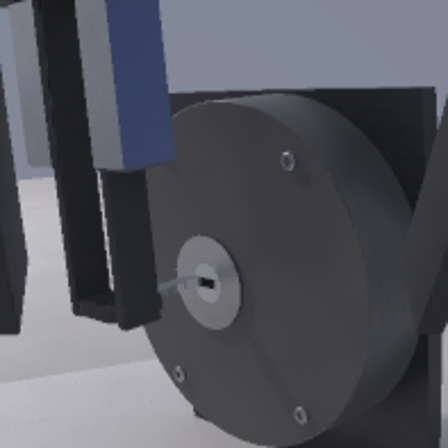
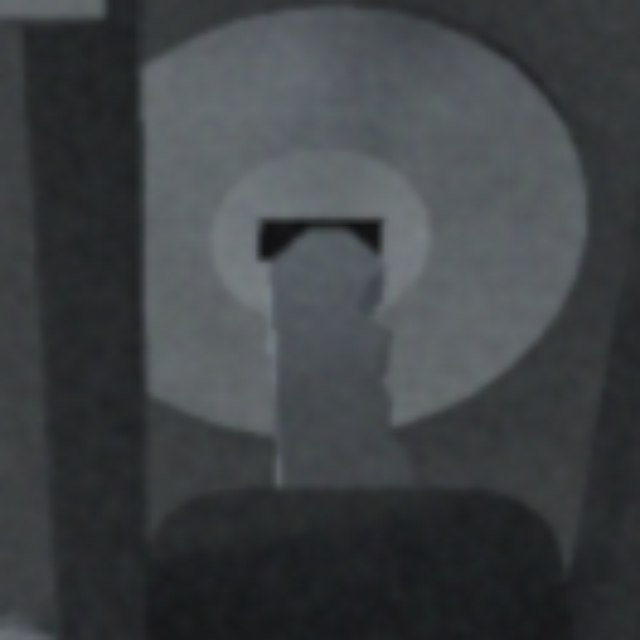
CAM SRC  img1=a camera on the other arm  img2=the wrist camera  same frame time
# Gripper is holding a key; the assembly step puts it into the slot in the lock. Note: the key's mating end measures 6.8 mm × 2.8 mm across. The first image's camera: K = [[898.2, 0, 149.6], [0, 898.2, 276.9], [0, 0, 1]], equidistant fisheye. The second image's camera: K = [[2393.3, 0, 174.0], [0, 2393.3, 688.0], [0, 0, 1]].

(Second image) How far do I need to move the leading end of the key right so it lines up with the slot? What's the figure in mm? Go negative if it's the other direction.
-0.3
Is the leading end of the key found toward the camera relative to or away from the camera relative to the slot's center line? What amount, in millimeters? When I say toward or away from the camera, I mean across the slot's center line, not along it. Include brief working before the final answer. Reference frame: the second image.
The second image: leading end at (326, 249), slot at (320, 239)
The first image: leading end at (199, 279), slot at (207, 283)
Let g be the gap along the axis, d the offset away from the second image's camera, and s the offset to the right in the second image
s ≈ 0.3 mm
In the second image it looks 0.6 mm out along the axis: 0.61 g + 0.79 d = 0.6
In the first image it looks -1.8 mm across the axis (down is positive): 0.98 d + 0.22 s = -1.8
Solving: g = 3.4 mm, d = -1.9 mm
So: Toward, 1.9 mm
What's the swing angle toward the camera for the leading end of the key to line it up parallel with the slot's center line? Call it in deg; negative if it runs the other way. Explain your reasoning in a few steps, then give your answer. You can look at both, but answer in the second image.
Leading end at (326, 249)
20 mm back along its center line: (346, 498)
If it were straight, that would be at (342, 491)
The difference has a component of 7.1 px away from the camera
At about 14.08 px/mm, that's 7.1 / 14.08 = 0.5 mm
Its tail end leans asin(0.5 / 20) = 1° that way, so its leading end points toward the camera
So: -1
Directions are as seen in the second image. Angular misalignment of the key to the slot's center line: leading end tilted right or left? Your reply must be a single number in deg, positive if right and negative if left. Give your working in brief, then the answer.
Leading end at (326, 249)
20 mm back along its center line: (346, 498)
If it were straight, that would be at (342, 491)
The difference has a component of 3.3 px right
At about 19.48 px/mm, that's 3.3 / 19.48 = 0.2 mm
Its tail end leans asin(0.2 / 20) = 1° that way, so its leading end points left
So: -1
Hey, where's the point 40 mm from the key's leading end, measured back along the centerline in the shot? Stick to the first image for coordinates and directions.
(97, 312)
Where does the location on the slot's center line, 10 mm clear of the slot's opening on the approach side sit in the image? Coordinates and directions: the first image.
(183, 290)
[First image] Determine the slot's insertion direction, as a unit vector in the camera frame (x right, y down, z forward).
[0.79, -0.21, 0.58]
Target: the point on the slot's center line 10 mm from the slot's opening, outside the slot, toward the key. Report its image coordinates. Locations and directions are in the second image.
(327, 351)
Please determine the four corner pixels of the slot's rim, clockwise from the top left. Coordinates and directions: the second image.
(258, 217), (384, 217), (381, 262), (257, 262)
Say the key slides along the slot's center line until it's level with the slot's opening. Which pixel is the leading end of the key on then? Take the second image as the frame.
(323, 212)
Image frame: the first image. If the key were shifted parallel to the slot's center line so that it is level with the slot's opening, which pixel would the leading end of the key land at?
(207, 277)
